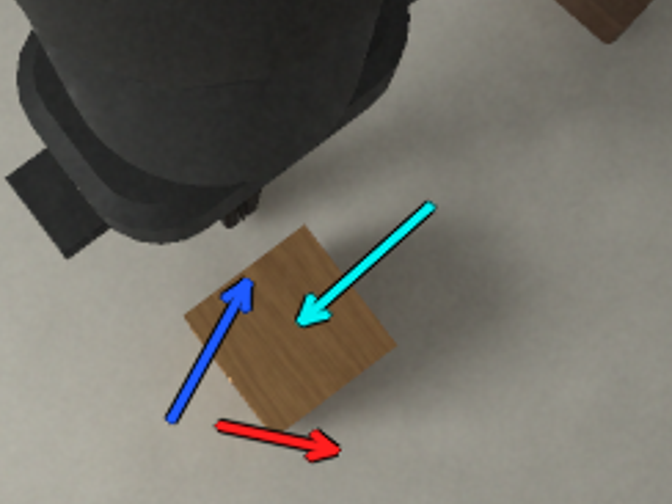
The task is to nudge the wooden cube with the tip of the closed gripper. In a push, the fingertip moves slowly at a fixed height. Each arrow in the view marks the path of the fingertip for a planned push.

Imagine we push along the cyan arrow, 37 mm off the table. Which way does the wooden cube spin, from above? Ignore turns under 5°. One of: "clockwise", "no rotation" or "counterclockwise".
no rotation
